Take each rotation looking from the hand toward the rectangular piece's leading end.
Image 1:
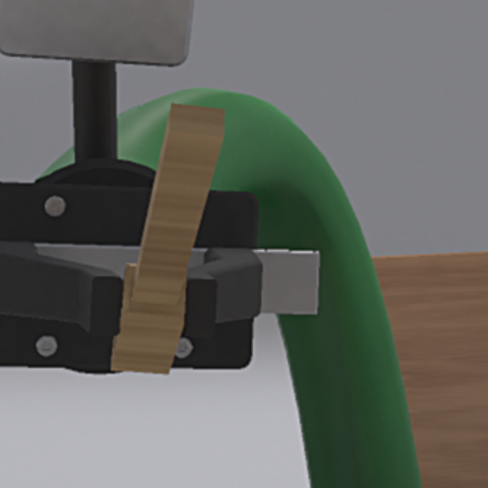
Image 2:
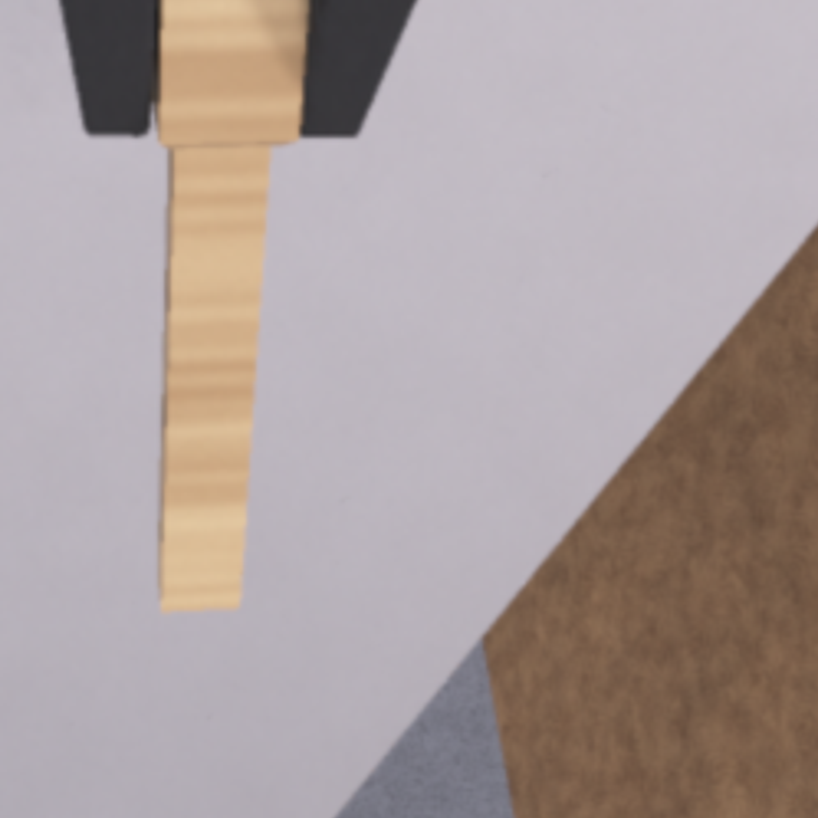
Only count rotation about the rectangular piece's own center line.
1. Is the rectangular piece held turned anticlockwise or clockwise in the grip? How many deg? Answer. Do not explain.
anticlockwise, 4°
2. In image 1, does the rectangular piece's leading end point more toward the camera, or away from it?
toward
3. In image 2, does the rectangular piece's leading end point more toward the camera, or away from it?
away
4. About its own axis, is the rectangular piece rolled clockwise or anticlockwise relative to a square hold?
anticlockwise
